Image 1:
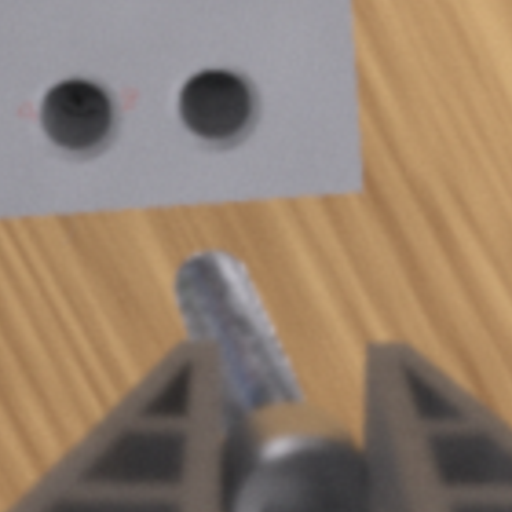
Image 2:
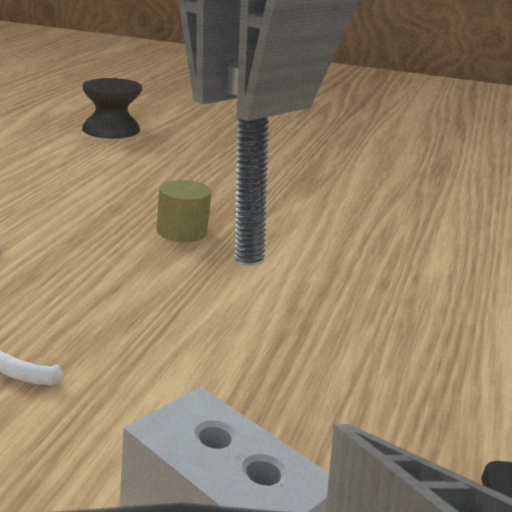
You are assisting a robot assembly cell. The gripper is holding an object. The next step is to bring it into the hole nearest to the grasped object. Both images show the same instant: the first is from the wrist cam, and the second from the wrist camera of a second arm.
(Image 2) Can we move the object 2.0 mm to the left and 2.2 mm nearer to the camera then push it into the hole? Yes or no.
No. Tilt the object's tail end 6 degrees to the right and 7 degrees nearer to the camera, pivoting on its leading end. Then make that move, and slide it straight in.

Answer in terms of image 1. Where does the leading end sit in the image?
[209, 283]

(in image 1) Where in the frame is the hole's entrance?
[214, 106]

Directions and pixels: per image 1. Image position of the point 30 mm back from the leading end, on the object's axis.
[280, 456]

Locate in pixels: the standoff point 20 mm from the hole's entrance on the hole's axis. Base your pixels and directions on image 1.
[212, 163]

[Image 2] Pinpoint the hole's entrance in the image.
[215, 434]

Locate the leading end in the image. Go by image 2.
[249, 260]

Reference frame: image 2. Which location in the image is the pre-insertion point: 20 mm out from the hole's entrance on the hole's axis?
[225, 361]

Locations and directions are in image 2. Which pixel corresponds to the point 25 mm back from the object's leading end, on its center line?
[252, 132]

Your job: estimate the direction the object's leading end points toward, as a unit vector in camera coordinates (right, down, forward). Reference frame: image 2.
[0.06, 0.92, 0.39]

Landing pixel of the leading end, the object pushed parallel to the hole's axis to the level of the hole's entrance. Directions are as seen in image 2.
[225, 429]

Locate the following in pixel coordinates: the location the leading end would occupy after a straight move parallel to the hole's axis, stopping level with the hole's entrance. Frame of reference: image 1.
[214, 135]
